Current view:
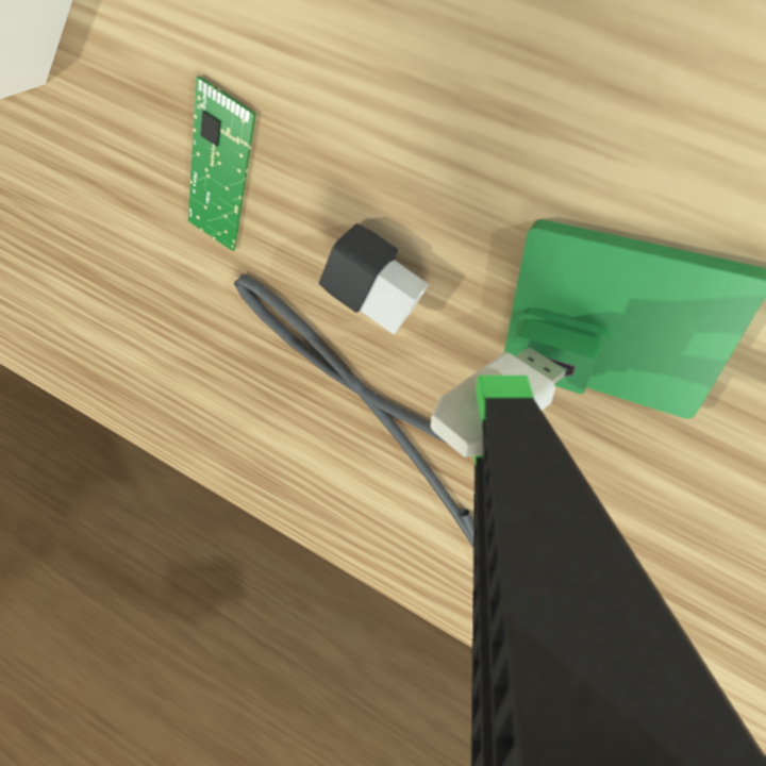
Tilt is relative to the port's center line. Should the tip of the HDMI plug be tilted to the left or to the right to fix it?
The tip should be tilted to the left.

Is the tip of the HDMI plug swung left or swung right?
It's swung right.

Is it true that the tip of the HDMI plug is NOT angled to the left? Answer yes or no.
yes

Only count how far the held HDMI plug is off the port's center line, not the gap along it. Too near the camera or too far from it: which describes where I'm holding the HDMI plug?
Too near the camera.

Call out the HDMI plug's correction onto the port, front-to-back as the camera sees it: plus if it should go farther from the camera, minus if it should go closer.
+2.8 mm

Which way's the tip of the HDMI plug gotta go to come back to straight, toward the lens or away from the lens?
Away

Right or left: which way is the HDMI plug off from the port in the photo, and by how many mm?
Left, 1.3 mm

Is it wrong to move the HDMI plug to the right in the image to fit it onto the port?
No

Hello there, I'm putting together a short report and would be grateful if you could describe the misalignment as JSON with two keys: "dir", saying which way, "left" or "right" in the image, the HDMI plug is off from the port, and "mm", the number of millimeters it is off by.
{"dir": "left", "mm": 1.3}
